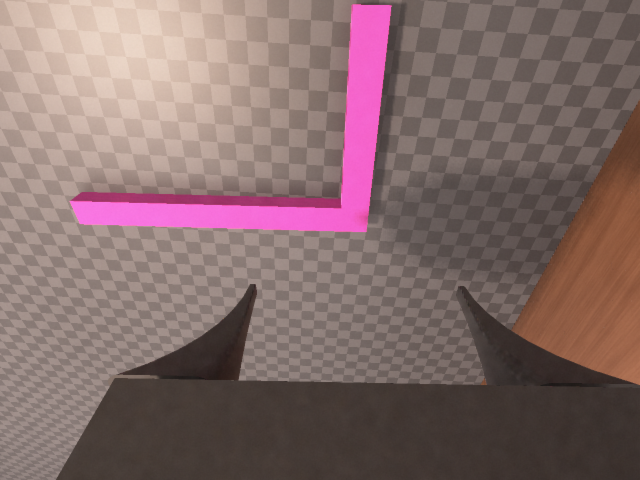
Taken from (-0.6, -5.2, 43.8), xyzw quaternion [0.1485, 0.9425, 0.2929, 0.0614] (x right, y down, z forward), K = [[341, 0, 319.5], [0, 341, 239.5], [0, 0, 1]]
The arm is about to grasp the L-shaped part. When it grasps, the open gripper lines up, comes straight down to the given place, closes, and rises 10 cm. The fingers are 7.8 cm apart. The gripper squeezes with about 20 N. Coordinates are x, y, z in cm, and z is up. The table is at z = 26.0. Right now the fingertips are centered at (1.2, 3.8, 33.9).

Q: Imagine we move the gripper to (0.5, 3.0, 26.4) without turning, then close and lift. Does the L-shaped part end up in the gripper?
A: Yes

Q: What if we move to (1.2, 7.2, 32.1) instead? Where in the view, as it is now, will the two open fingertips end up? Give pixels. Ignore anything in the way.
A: (291, 311) and (452, 313)

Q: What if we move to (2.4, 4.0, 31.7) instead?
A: (243, 263) and (415, 265)
